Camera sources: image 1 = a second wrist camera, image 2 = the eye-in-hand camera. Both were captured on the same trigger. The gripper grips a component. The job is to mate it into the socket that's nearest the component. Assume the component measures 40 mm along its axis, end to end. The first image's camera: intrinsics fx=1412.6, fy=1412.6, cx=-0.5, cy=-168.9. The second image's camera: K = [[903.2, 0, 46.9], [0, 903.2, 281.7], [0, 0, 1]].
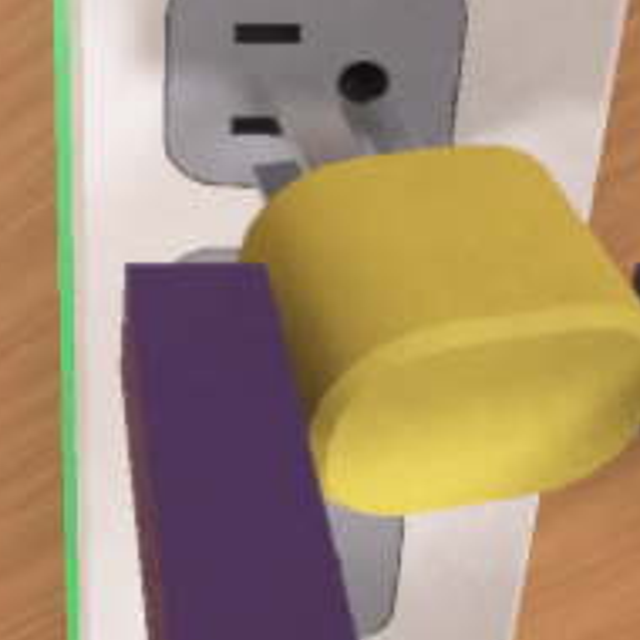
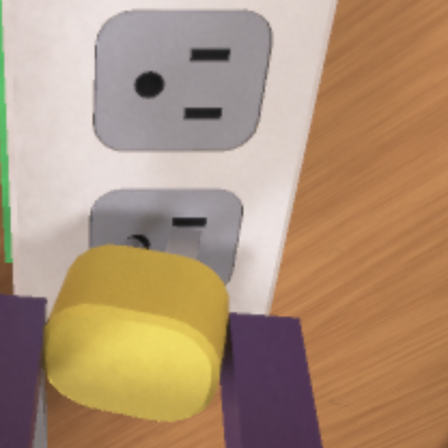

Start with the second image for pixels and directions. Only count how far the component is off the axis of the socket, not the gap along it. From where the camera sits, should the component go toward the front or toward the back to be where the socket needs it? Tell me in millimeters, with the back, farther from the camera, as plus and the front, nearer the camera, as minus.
+2.0 mm
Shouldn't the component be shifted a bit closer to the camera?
No
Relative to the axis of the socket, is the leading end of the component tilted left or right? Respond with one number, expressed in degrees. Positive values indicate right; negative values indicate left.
+13
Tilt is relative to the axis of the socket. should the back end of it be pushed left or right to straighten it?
right
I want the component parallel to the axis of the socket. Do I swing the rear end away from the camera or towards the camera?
away
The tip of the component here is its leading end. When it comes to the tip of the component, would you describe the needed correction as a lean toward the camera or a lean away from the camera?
Toward
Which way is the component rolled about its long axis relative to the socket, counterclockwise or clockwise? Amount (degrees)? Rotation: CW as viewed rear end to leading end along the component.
2 degrees clockwise
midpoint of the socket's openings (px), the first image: (310, 81)
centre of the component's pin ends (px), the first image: (326, 117)
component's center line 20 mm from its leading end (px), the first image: (399, 252)
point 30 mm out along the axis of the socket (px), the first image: (347, 266)
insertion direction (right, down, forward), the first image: [0.08, -0.42, 0.90]
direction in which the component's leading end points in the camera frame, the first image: [-0.17, -0.50, 0.85]
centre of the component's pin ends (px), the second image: (159, 250)
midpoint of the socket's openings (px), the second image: (163, 244)
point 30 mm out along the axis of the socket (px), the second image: (177, 341)
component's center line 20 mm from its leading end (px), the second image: (144, 304)
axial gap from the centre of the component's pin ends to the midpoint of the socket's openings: 4.2 mm
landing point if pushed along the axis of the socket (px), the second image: (158, 238)
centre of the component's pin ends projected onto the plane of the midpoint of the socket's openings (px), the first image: (321, 94)
